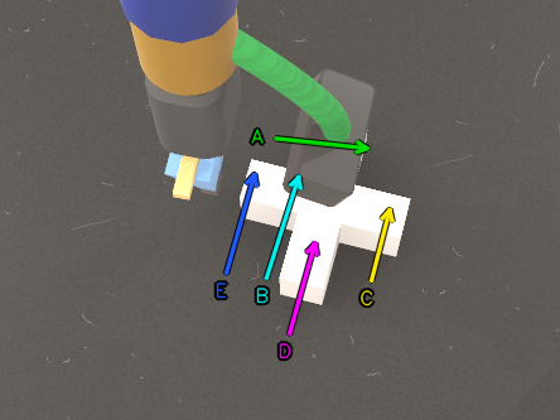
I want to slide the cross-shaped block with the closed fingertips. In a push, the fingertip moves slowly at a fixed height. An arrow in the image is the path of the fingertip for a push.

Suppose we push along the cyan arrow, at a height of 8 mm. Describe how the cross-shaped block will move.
It slides, and turns clockwise by about 30° (seen from above).
